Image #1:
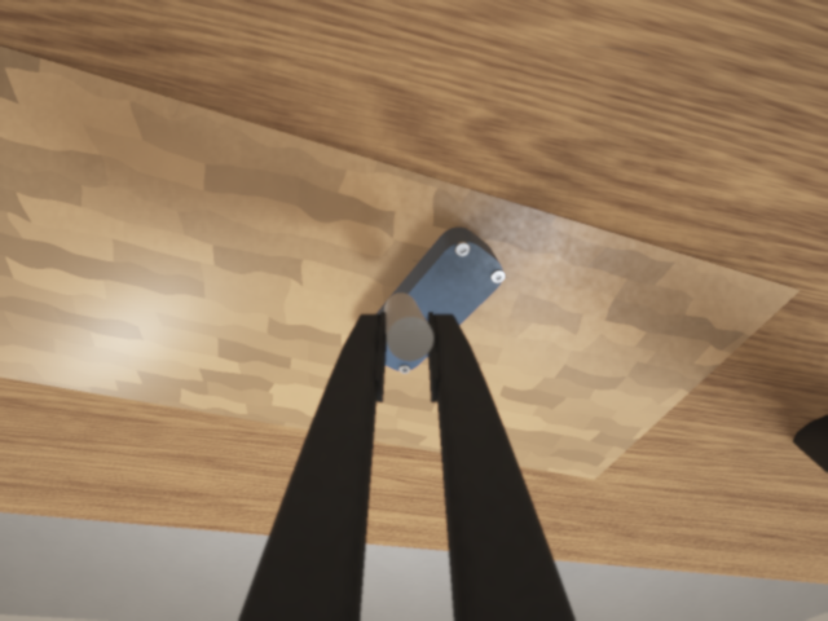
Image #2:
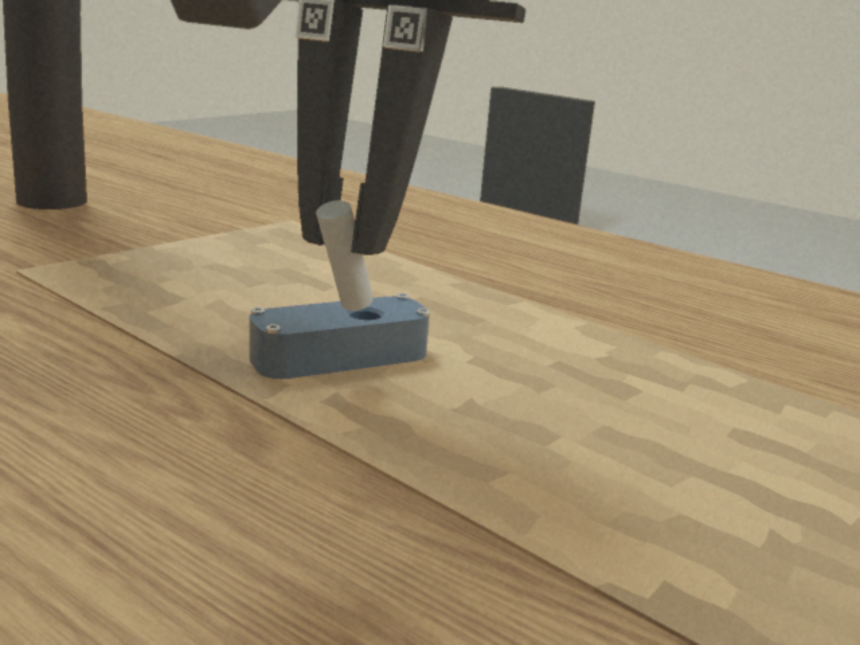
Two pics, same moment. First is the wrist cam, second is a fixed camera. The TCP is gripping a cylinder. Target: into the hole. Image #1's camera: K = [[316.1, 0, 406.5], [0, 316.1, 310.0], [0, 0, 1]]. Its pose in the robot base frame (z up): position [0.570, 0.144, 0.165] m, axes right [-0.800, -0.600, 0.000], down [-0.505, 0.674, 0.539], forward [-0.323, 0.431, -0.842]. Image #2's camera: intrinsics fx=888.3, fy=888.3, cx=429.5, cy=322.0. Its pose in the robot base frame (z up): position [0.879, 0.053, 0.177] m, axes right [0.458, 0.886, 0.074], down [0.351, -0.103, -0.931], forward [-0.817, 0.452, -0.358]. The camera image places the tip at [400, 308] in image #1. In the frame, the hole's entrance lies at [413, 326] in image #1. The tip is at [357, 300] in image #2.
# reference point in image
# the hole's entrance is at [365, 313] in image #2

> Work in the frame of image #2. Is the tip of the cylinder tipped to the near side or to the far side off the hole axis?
far side
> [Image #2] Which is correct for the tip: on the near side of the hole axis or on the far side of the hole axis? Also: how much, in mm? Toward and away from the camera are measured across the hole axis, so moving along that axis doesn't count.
near side, 21.1 mm
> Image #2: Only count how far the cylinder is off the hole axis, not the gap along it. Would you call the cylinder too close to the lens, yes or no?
Yes
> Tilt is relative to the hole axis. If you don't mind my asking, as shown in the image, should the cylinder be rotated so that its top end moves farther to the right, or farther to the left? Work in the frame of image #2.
Its top end should move 14° farther to the right.
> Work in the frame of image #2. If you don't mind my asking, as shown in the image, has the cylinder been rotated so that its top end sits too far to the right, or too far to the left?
Its top end sits 14° too far to the left.
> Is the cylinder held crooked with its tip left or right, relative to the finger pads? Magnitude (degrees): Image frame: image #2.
right, 5°
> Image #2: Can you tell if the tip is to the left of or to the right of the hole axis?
left
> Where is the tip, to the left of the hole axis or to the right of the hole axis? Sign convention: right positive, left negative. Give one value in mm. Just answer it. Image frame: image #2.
-4.2
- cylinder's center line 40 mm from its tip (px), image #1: [407, 331]
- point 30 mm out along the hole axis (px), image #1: [414, 363]
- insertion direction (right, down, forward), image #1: [0.00, -0.54, 0.84]
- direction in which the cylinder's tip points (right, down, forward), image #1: [-0.08, -0.21, 0.97]
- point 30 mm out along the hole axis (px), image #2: [368, 254]
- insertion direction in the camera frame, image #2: [-0.07, 0.93, 0.36]
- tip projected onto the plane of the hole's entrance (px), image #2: [355, 328]
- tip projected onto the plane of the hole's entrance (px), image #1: [401, 294]
